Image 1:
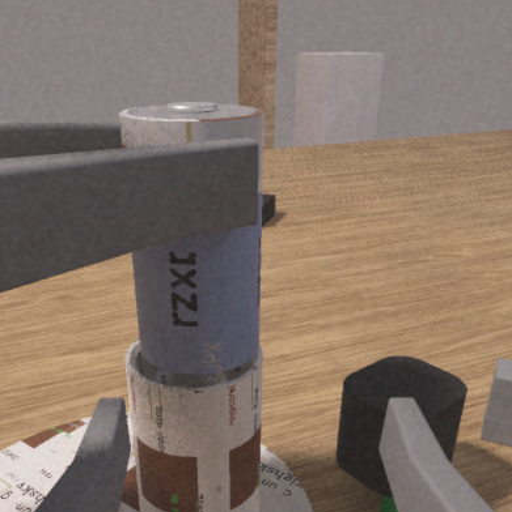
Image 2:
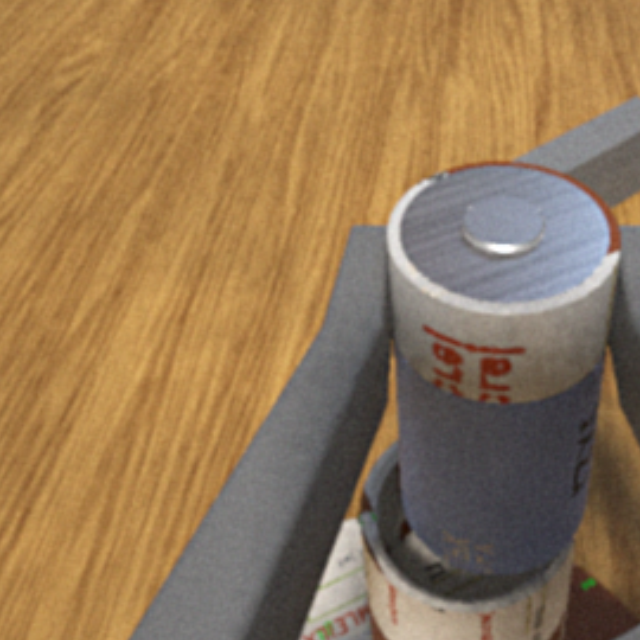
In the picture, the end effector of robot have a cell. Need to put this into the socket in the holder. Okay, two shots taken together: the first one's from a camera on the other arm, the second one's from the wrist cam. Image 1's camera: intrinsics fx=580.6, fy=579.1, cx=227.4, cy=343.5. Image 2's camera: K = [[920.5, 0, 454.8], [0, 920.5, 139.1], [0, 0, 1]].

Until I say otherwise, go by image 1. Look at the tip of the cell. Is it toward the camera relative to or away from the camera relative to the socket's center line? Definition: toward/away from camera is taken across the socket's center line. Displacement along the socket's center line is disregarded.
Toward
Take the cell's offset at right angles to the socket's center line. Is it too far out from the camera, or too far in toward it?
Too far in toward the camera, 4.2 mm.
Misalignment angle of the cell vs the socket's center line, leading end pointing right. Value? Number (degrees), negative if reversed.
0
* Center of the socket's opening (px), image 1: [194, 353]
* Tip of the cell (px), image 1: [199, 345]
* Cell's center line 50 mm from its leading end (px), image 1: [193, 159]
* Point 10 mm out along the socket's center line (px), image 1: [193, 322]
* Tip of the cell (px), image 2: [493, 488]
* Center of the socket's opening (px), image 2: [468, 505]
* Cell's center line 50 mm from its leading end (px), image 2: [501, 284]
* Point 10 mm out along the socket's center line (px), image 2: [468, 471]
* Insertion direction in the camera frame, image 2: [0.00, 0.82, 0.57]
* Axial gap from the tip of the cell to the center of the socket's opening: 4.9 mm
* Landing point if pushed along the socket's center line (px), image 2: [492, 504]
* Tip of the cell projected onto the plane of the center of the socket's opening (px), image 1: [200, 360]
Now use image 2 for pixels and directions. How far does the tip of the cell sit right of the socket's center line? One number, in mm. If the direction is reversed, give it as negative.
4.5
